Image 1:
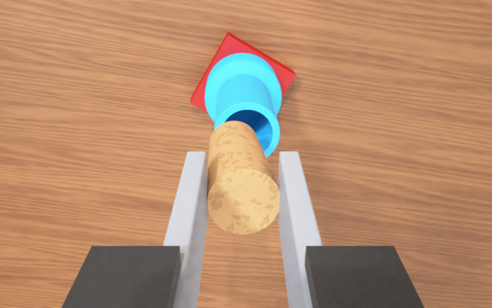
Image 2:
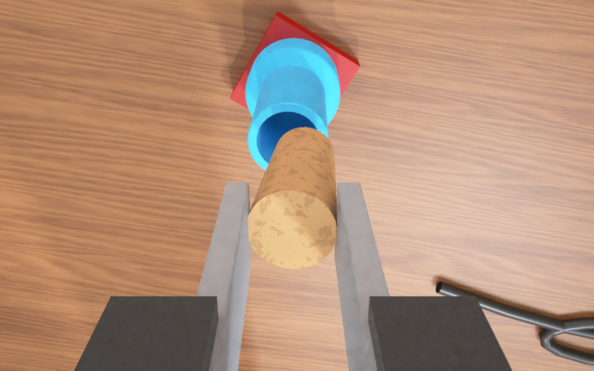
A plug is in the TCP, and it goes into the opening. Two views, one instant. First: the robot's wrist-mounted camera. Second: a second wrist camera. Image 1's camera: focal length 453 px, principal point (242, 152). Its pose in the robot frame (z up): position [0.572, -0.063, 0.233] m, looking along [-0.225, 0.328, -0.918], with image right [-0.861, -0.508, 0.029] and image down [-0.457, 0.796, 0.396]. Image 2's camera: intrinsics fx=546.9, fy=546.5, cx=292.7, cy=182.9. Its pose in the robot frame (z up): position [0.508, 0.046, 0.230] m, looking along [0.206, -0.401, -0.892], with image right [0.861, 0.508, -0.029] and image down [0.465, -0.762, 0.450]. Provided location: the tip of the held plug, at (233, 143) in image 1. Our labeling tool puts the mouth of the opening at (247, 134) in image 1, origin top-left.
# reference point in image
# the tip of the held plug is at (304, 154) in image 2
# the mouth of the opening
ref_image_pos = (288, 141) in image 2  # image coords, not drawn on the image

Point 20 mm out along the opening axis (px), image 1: (249, 155)
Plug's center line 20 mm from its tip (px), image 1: (237, 167)
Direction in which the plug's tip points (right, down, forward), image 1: [-0.09, -0.40, 0.91]
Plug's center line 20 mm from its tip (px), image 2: (299, 185)
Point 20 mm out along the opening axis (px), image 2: (285, 169)
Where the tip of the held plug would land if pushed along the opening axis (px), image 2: (304, 142)
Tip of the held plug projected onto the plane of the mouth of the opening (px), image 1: (233, 134)

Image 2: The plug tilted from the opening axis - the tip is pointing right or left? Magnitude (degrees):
3 deg right

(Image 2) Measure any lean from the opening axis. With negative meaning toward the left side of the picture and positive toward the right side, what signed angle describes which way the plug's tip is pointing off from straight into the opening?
+3°

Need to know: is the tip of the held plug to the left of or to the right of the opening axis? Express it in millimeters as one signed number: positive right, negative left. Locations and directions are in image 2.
5.2

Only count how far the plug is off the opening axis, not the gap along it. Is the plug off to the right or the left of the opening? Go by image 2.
It's off to the right.
